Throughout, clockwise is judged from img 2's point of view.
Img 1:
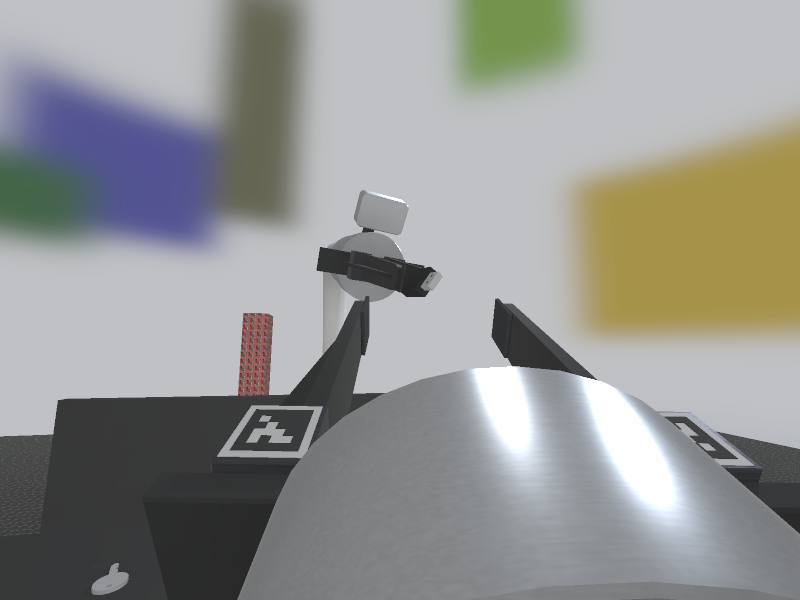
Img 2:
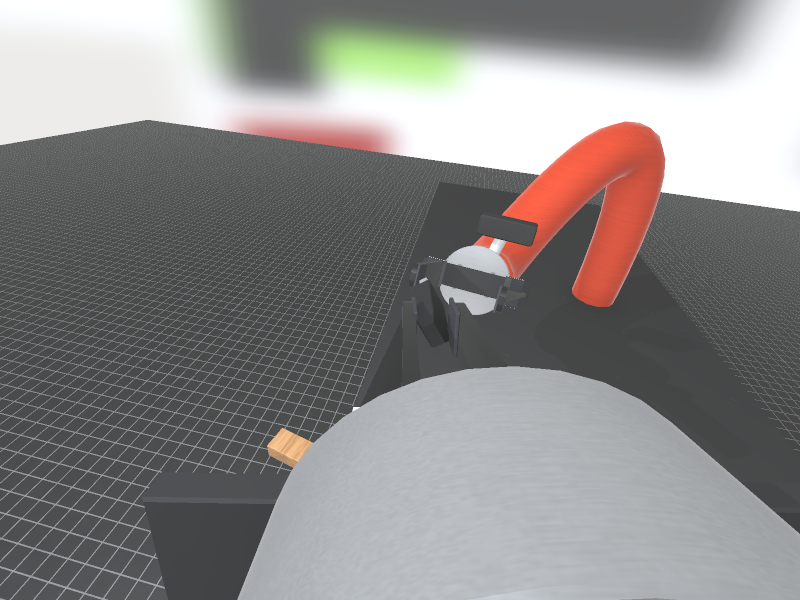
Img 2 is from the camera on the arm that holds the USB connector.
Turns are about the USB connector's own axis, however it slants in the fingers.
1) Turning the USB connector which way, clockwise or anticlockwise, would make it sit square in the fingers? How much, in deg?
30° clockwise
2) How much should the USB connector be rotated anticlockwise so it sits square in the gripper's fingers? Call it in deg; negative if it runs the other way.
-30
